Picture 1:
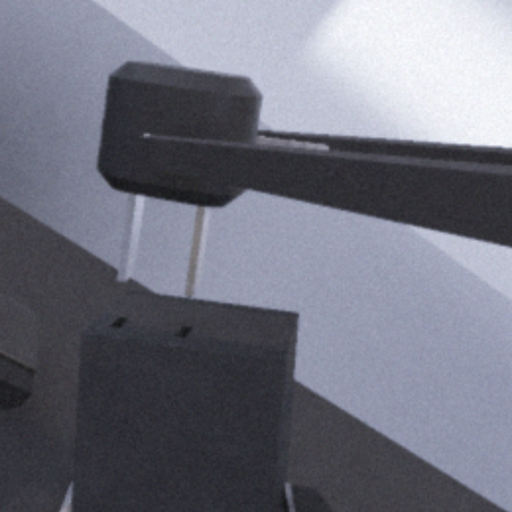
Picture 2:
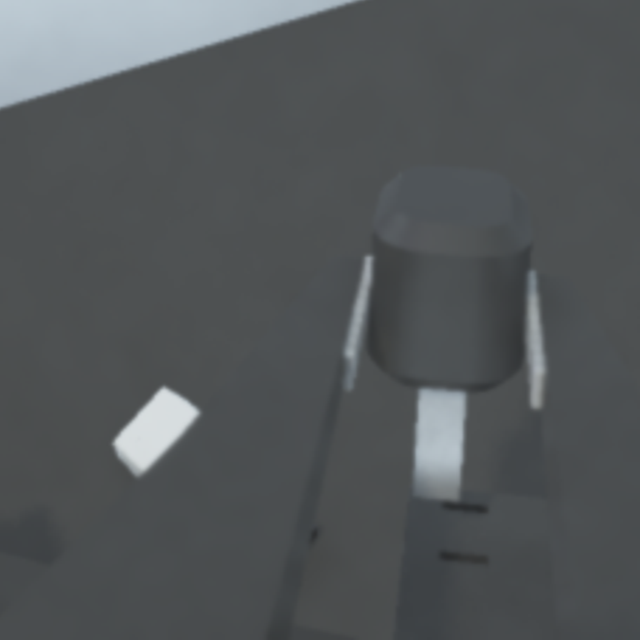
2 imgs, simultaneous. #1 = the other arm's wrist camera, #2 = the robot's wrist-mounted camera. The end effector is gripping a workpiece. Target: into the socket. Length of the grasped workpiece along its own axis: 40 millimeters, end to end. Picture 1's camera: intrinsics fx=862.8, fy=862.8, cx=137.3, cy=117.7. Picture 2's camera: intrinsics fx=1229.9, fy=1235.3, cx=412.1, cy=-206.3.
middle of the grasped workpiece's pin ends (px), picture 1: x=158, y=285
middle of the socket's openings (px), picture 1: x=151, y=326
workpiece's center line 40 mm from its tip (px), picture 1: x=188, y=70
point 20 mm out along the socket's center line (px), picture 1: x=158, y=223
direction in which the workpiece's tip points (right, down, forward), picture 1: [-0.13, 0.99, 0.10]
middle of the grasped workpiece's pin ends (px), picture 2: x=437, y=469
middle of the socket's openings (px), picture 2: x=464, y=531
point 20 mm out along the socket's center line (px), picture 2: x=474, y=391
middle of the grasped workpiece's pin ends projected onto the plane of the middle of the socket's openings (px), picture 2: x=433, y=535
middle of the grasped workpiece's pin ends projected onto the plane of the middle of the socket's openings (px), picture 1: x=155, y=335
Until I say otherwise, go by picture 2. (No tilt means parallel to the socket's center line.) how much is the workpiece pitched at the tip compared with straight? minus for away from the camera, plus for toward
-5°
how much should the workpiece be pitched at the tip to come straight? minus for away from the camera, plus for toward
+5°
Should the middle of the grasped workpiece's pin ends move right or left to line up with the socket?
right
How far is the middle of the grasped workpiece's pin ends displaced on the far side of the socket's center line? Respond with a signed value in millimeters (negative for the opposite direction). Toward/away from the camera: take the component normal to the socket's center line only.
-2
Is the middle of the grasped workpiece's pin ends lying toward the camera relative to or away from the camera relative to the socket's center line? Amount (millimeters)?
toward, 2 mm
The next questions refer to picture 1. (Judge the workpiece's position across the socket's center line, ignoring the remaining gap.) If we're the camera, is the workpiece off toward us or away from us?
toward us
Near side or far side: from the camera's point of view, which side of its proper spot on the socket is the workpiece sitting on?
Near side
